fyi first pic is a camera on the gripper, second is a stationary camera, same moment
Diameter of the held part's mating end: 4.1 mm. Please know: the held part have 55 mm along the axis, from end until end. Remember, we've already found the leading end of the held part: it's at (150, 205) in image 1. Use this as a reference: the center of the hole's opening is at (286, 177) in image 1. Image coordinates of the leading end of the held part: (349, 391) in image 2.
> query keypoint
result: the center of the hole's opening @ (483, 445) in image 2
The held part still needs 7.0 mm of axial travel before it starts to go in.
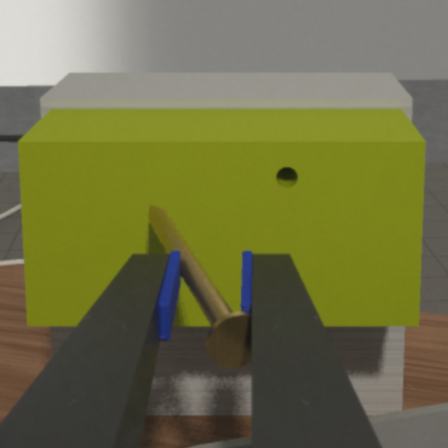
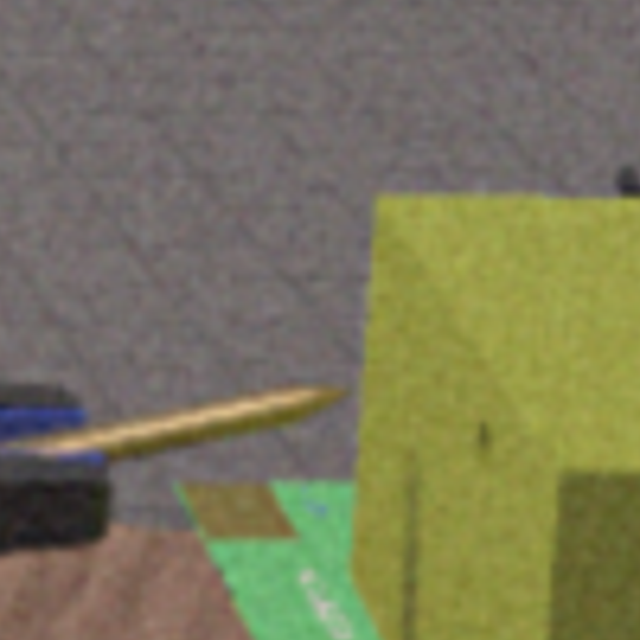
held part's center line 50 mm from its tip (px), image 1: (227, 327)
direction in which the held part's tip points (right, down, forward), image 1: [-0.33, -0.27, 0.90]
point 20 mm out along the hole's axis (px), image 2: (266, 445)
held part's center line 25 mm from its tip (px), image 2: (117, 441)
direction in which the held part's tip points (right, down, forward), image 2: [0.84, -0.14, 0.52]
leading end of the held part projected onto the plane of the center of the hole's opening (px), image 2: (421, 391)
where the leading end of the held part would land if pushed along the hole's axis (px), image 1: (154, 195)
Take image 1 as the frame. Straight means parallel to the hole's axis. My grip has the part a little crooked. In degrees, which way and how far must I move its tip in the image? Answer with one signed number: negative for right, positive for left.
-20°
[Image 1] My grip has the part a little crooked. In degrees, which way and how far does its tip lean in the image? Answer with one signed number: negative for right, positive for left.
20°
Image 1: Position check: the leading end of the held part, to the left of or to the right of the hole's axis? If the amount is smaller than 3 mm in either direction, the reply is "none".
left
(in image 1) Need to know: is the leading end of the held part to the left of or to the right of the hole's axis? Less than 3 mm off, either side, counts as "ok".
left
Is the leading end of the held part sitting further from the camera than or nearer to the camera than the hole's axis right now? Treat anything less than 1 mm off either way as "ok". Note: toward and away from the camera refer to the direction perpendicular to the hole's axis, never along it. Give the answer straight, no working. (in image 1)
further
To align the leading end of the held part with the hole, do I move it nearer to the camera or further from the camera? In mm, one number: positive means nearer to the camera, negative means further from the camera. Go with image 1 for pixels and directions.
7.4
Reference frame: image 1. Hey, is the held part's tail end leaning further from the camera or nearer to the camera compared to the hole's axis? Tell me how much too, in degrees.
further, 3°
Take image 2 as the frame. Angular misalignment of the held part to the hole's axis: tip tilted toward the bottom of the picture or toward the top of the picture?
up
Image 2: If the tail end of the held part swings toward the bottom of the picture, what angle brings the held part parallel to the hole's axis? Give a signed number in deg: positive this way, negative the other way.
-11
